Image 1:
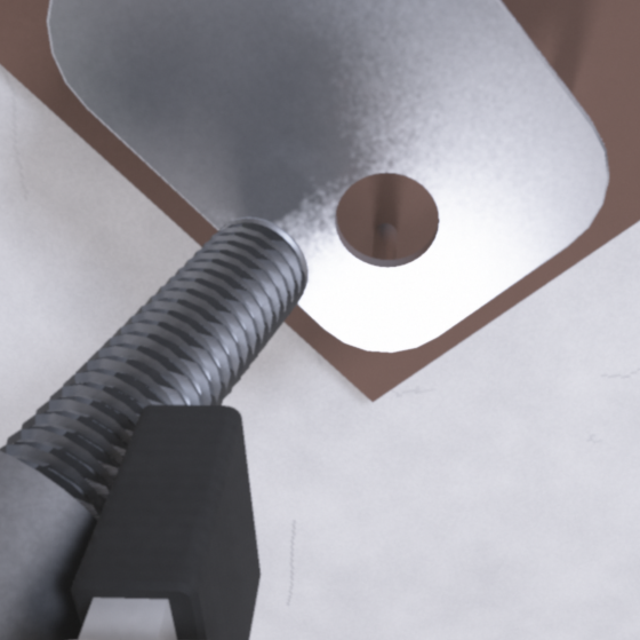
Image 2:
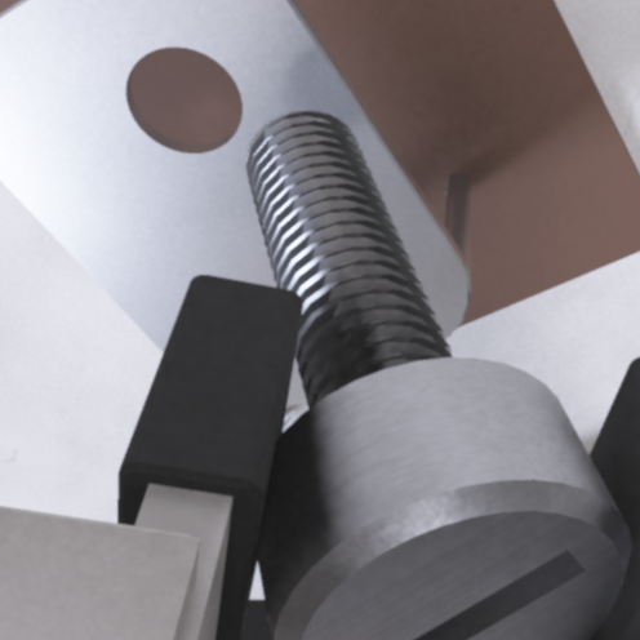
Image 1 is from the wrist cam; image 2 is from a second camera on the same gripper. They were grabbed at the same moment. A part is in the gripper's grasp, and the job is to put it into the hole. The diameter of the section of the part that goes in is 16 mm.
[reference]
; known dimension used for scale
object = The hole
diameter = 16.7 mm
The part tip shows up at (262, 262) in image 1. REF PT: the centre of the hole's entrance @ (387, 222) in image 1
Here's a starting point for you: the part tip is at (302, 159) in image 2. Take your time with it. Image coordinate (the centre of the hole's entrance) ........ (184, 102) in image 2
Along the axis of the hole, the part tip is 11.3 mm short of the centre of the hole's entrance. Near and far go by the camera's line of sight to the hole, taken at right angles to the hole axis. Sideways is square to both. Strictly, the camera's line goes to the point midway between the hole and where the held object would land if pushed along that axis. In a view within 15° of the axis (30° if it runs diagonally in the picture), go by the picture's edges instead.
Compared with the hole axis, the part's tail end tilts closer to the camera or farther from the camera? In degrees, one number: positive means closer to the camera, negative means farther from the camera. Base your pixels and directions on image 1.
-5

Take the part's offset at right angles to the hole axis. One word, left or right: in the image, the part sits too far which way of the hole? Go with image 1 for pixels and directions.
left

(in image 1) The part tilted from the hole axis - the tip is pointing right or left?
right

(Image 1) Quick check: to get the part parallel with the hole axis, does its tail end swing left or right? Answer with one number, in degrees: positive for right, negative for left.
+17

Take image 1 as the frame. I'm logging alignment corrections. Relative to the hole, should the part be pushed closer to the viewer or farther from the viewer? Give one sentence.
It should be pushed closer to the viewer.

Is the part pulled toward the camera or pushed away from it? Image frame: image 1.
pushed
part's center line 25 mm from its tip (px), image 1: (179, 357)
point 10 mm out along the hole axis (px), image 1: (385, 252)
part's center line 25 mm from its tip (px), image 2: (340, 266)
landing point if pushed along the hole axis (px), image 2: (313, 120)
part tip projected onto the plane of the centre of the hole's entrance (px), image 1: (272, 228)

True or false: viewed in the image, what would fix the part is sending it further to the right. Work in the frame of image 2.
False

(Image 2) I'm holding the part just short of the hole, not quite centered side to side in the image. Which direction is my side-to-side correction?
Leftward.
